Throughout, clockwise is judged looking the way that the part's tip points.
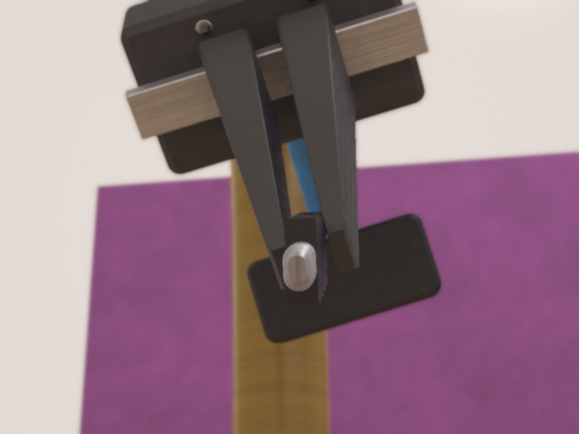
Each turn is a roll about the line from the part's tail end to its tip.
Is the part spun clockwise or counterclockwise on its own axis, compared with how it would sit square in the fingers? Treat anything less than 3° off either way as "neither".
Counterclockwise
